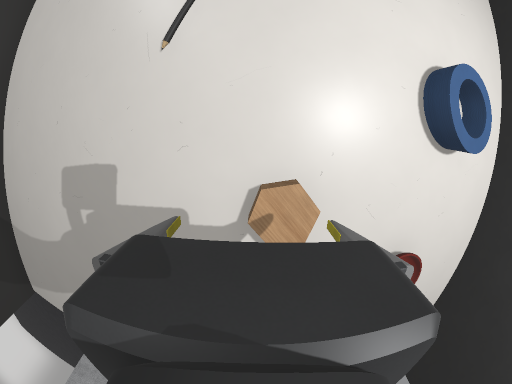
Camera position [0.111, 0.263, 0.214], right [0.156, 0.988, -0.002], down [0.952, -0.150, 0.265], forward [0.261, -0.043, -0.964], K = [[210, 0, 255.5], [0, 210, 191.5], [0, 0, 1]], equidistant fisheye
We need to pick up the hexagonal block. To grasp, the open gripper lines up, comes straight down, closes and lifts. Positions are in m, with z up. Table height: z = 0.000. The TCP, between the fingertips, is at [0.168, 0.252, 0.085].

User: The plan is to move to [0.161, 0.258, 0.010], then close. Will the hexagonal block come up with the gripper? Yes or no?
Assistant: No

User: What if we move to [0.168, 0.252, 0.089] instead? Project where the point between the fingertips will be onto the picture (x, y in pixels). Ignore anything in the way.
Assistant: [253, 225]

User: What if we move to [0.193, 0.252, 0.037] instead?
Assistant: [259, 227]

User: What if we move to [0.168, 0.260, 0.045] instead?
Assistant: [263, 202]

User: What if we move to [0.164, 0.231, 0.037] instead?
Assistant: [229, 200]

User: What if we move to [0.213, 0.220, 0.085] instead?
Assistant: [222, 280]

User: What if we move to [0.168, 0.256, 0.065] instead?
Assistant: [258, 212]

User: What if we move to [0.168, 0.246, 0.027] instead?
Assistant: [247, 199]

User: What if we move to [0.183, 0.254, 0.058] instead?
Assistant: [259, 226]
